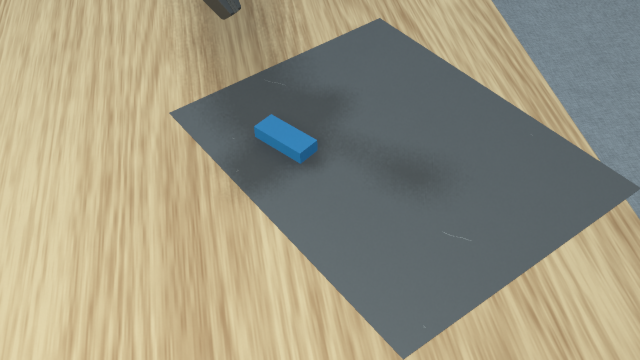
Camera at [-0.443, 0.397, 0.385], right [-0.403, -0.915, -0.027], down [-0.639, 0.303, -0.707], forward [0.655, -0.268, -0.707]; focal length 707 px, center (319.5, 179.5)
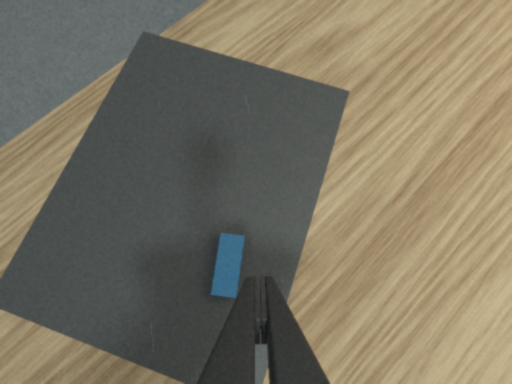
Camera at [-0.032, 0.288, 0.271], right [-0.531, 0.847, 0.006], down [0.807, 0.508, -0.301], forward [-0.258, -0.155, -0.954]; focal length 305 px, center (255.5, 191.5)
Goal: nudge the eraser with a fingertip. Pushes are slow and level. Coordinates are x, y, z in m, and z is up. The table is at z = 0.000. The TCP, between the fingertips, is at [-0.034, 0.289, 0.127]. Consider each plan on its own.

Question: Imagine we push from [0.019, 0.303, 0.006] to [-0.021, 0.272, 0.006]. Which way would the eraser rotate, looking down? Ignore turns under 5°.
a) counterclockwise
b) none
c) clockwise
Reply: b

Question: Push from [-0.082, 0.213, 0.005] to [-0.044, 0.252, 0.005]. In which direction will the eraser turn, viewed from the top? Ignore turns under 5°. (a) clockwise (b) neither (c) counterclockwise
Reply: b

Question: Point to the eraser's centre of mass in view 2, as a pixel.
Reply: [228, 264]

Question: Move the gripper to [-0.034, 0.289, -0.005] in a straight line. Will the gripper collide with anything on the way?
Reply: Yes.

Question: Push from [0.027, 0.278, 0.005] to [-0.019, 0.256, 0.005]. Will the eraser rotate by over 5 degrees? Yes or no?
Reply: Yes

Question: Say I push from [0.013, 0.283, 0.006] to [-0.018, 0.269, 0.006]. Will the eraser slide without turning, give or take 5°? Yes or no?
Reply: Yes

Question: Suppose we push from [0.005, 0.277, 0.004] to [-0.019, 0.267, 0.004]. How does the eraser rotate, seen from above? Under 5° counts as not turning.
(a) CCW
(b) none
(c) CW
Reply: b

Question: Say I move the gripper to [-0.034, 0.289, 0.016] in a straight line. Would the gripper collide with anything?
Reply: No.

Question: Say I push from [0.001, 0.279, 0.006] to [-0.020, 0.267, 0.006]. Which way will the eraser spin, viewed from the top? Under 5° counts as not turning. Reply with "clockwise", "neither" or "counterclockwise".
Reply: neither

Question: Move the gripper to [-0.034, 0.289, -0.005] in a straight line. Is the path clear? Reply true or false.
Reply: false
